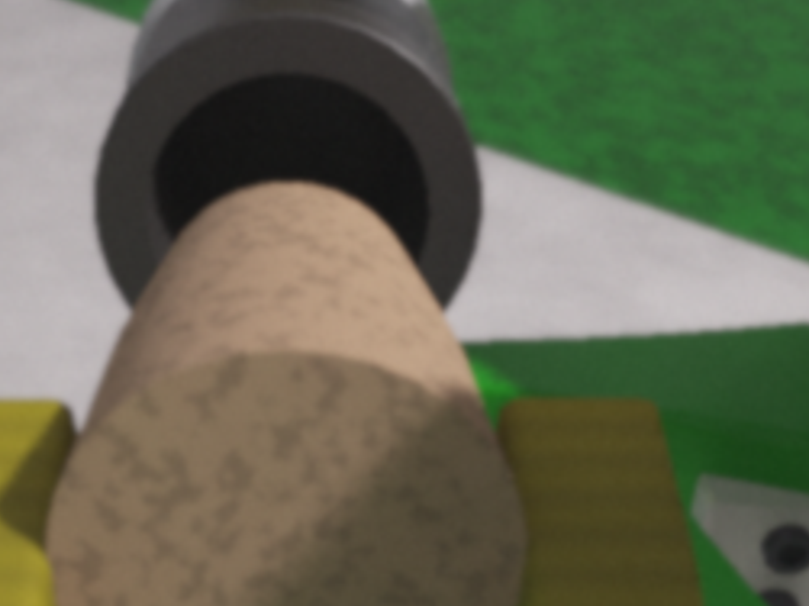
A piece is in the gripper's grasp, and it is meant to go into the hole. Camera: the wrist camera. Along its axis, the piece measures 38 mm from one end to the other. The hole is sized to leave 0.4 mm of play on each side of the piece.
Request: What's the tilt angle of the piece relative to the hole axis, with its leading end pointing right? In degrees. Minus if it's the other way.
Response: 0
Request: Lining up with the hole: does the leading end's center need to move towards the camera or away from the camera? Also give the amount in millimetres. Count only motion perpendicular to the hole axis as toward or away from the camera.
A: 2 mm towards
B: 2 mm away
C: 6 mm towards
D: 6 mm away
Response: A
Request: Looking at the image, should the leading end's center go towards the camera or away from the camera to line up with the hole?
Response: Towards
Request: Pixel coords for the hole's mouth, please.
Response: (288, 216)
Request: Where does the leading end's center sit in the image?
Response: (286, 308)
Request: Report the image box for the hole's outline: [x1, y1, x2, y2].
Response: [146, 73, 429, 344]
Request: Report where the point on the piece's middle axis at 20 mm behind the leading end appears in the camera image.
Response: (286, 422)
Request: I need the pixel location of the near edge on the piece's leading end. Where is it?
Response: (288, 183)
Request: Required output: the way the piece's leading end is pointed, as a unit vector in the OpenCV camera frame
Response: [0.00, -0.51, 0.86]
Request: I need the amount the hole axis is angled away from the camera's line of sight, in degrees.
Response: 19
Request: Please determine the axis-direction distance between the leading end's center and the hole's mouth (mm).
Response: 17
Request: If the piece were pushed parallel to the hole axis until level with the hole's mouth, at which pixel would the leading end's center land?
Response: (287, 236)
